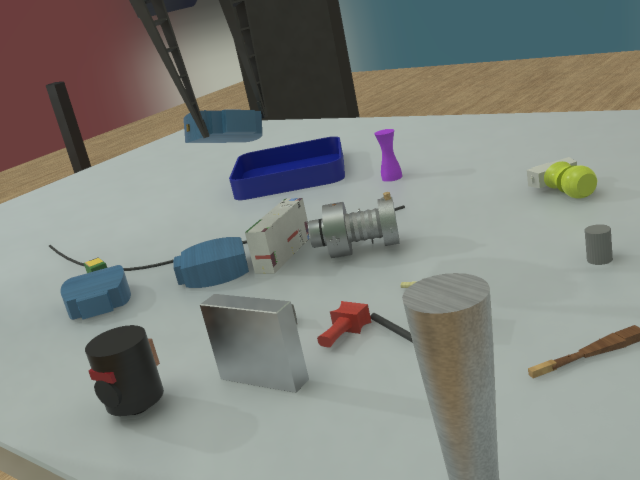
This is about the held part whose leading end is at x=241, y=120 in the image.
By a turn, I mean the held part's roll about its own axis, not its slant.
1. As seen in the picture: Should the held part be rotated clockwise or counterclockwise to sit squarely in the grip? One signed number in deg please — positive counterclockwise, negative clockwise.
+17

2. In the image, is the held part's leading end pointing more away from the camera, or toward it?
toward
